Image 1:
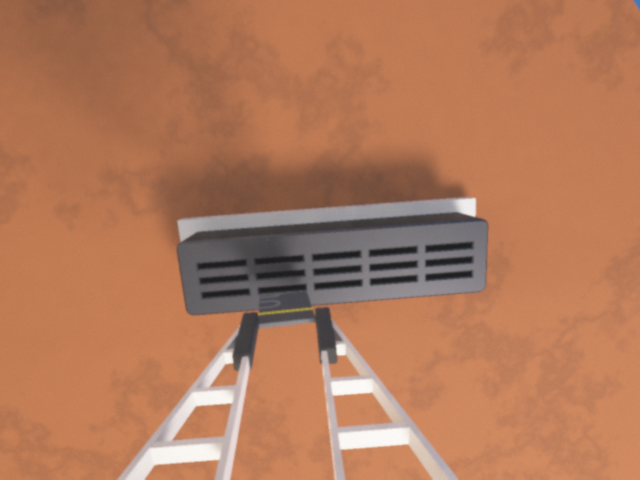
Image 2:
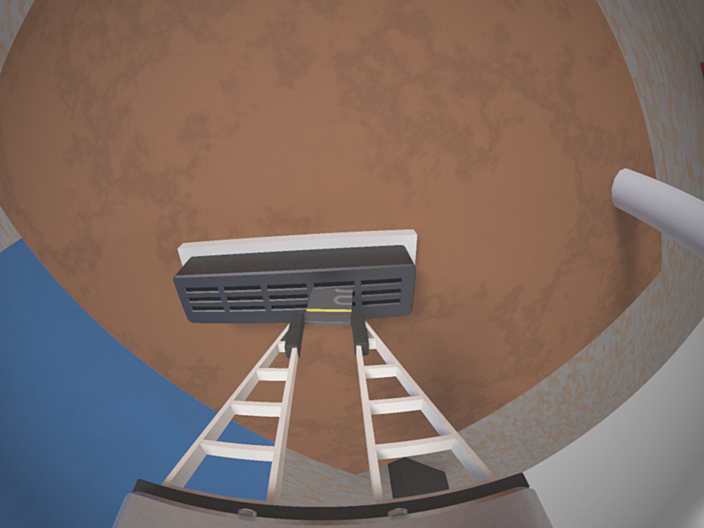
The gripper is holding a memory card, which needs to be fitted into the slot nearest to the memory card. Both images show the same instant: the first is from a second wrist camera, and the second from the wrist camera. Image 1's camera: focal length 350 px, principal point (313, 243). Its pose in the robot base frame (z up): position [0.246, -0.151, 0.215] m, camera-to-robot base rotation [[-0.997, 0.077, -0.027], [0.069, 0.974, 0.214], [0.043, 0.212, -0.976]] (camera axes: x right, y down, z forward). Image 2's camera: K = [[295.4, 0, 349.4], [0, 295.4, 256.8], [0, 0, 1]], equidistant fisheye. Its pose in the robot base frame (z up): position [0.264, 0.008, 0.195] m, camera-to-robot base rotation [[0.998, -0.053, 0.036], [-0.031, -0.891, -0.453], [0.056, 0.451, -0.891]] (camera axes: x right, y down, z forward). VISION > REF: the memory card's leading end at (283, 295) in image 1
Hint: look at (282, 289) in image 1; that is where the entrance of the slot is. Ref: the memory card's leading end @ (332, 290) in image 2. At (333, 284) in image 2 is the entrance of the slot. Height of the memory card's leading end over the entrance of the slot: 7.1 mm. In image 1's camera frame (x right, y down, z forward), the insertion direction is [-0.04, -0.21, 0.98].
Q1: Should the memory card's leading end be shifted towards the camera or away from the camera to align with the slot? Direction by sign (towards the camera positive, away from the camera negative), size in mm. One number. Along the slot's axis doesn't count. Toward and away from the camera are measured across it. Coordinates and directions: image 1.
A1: 0.7
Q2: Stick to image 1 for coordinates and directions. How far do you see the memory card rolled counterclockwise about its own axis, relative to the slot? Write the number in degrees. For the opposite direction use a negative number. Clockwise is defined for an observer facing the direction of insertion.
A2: -1
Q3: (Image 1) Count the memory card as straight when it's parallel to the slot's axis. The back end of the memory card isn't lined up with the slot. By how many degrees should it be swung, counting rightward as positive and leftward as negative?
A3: -5°
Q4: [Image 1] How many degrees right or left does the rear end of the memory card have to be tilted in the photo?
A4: 5° left.
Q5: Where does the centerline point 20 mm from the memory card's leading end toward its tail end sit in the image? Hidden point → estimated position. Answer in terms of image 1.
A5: (285, 311)
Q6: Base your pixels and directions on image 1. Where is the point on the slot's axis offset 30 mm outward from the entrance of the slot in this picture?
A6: (279, 312)
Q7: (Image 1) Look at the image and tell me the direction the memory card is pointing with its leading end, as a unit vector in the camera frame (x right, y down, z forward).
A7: [-0.13, -0.22, 0.97]
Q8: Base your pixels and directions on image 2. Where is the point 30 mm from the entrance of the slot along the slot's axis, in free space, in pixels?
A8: (334, 314)
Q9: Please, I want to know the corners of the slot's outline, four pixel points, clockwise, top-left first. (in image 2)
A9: (313, 283), (353, 281), (354, 285), (314, 288)
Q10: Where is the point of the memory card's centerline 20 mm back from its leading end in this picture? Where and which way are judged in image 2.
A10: (329, 309)
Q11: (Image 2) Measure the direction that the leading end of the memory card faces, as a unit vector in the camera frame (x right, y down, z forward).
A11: [0.04, -0.44, 0.90]
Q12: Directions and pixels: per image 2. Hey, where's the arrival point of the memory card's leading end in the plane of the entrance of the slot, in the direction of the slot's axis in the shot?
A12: (332, 283)
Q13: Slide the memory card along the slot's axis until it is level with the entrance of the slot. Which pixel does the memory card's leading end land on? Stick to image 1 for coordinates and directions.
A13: (284, 290)
